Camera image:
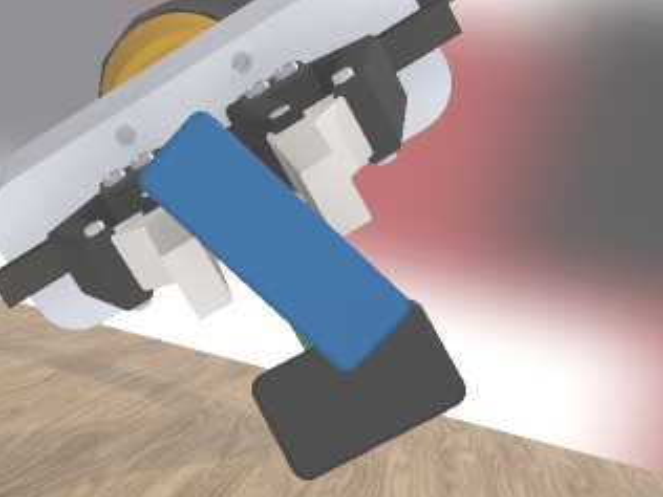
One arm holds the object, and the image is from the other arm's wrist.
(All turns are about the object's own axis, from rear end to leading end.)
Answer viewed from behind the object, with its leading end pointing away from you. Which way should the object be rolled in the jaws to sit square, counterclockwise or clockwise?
counterclockwise
